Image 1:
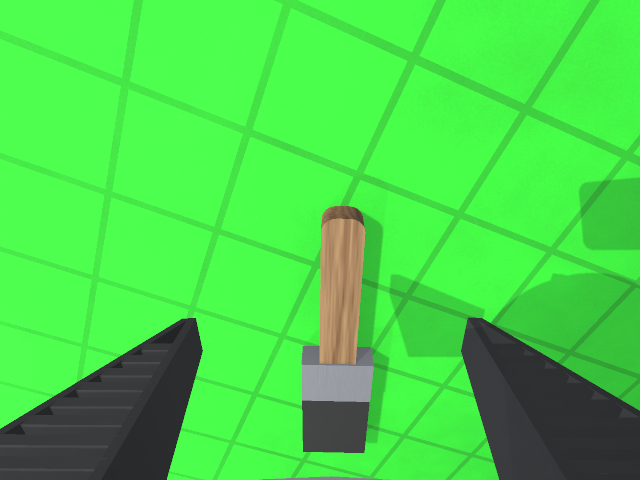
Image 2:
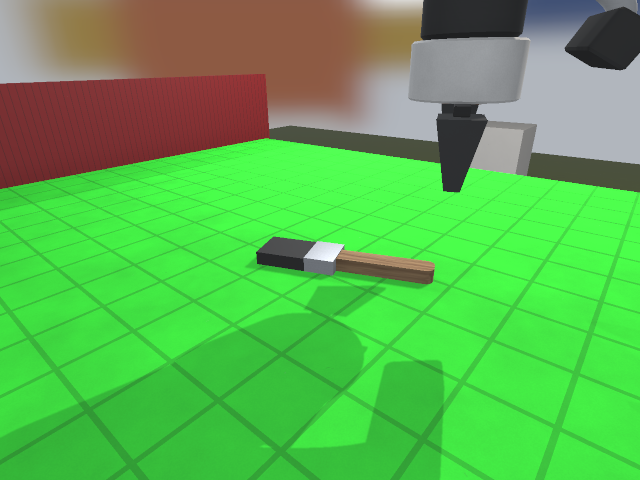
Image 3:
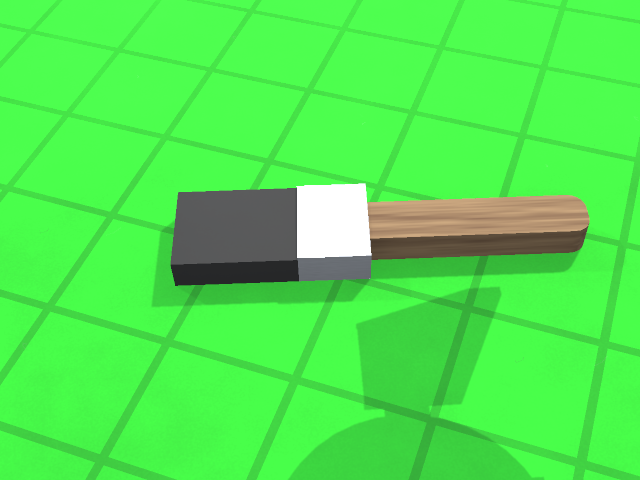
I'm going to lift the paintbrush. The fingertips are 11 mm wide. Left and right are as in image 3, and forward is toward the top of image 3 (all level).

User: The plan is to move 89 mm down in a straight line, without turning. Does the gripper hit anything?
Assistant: Yes.
